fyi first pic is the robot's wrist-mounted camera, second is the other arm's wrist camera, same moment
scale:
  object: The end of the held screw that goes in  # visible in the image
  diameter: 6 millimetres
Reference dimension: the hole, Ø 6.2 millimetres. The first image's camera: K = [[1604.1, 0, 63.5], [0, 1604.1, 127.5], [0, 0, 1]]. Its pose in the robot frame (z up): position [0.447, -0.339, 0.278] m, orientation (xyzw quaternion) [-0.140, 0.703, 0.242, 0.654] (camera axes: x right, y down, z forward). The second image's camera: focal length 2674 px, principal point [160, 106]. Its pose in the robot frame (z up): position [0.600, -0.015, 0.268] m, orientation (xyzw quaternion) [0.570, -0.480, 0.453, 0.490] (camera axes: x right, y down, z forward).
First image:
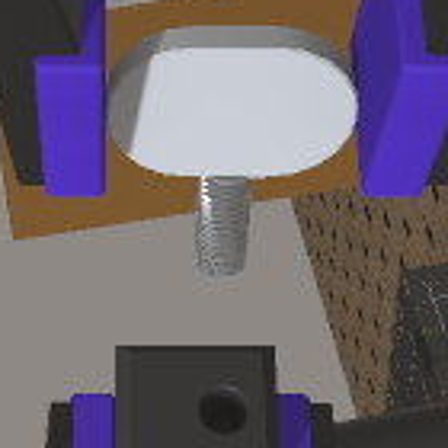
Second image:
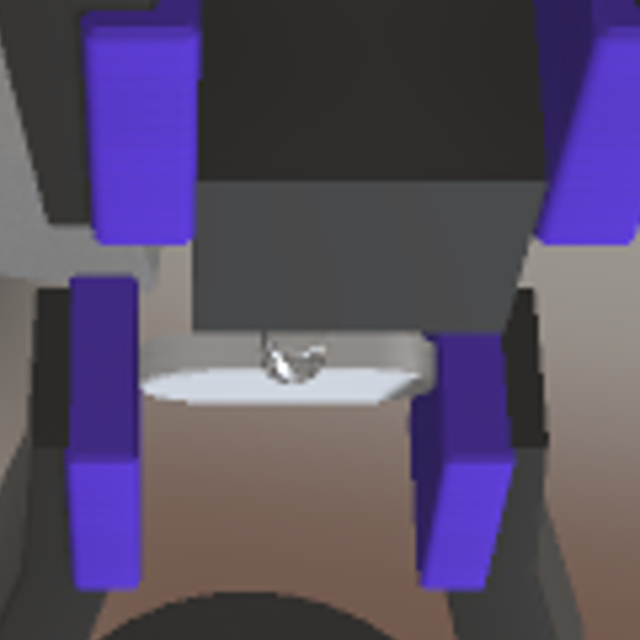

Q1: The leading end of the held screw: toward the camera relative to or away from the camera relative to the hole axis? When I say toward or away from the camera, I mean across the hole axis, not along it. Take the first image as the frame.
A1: Away

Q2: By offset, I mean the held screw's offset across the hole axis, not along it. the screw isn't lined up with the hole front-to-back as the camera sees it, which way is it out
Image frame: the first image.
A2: back, away from the camera

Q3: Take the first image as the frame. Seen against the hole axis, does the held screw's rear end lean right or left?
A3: Left

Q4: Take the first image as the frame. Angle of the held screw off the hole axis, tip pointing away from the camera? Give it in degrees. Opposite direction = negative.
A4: -13

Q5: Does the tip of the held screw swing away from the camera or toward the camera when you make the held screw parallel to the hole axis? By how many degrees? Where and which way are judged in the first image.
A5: Away, 13 degrees
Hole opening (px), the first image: [224, 409]
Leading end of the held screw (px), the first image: [219, 261]
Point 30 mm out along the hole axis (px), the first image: [239, 299]
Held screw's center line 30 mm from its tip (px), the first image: [233, 64]
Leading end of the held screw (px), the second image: [301, 318]
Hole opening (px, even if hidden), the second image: [294, 240]
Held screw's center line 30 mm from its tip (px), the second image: [283, 378]
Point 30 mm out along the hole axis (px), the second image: [277, 401]
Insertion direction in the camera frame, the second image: [0.00, -0.47, -0.88]
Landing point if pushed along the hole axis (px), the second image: [319, 161]
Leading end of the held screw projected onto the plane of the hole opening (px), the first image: [207, 365]
